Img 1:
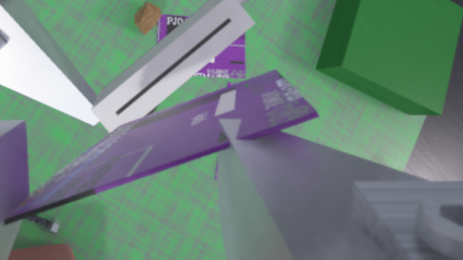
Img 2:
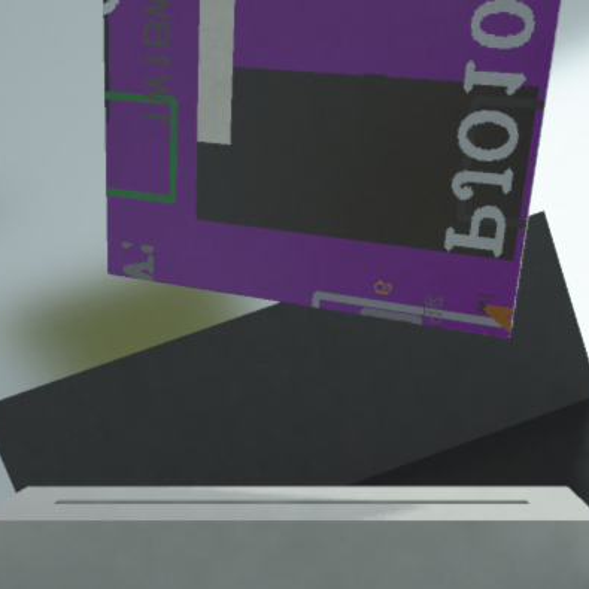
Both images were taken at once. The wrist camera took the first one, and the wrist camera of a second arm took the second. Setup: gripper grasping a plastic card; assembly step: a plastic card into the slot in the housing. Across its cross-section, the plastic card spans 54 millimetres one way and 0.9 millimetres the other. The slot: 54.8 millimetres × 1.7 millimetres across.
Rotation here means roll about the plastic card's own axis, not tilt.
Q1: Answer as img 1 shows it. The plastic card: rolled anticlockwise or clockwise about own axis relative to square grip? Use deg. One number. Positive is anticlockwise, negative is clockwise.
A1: 20
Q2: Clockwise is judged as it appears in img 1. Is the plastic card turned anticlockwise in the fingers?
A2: yes
